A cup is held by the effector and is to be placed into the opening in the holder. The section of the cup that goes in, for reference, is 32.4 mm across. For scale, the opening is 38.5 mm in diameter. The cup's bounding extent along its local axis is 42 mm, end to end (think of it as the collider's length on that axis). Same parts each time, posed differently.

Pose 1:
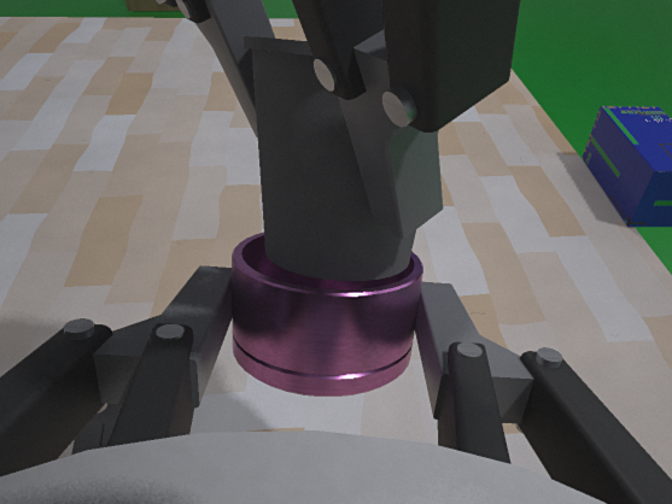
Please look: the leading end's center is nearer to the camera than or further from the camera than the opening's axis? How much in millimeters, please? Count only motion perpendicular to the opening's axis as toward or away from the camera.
1 mm further

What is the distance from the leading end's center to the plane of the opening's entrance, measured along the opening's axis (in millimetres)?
0

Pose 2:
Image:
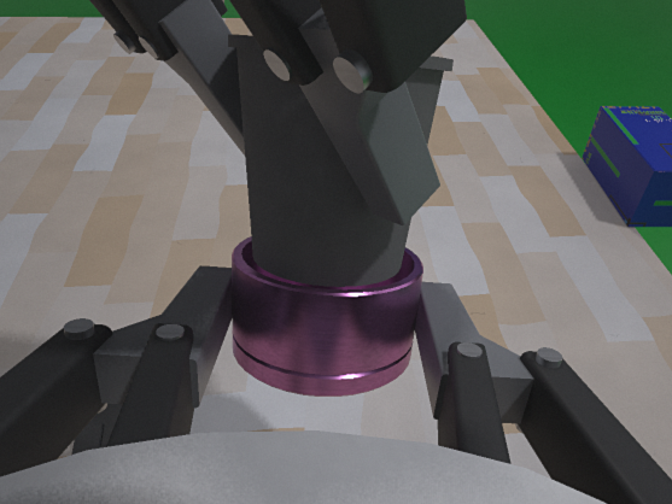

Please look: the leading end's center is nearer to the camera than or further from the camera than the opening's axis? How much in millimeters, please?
2 mm nearer

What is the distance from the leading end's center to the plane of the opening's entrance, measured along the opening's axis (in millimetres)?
0

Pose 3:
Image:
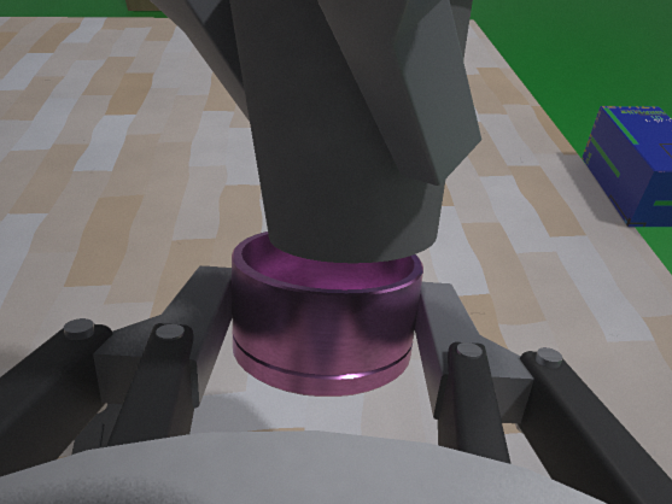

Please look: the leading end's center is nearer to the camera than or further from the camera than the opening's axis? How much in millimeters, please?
14 mm nearer

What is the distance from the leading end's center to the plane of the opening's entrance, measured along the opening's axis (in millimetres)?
10

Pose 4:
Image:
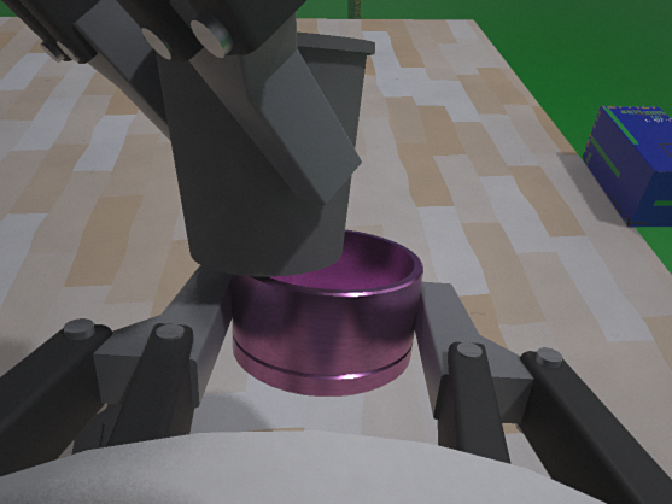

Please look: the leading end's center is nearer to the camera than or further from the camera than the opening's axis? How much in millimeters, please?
1 mm nearer

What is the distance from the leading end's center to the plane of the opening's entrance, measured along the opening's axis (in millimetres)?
1
